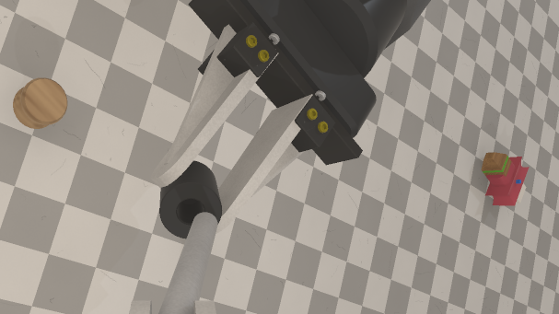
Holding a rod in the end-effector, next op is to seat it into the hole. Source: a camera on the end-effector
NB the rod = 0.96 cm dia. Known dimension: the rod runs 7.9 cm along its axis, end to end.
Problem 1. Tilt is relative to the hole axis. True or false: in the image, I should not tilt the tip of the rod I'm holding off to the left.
False
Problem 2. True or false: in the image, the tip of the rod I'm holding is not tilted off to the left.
True
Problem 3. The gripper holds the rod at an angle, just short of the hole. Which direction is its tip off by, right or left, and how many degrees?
Right, 10 degrees
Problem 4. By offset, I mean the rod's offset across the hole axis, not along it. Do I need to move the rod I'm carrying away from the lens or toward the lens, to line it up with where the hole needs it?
I need to move it toward the lens.
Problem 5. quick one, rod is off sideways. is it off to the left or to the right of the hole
to the right
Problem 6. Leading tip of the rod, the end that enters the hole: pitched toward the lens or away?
Away
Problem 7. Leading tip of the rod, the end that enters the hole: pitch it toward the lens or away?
Toward the lens
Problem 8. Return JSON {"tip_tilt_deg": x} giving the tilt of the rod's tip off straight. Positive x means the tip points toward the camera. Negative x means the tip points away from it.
{"tip_tilt_deg": -4}
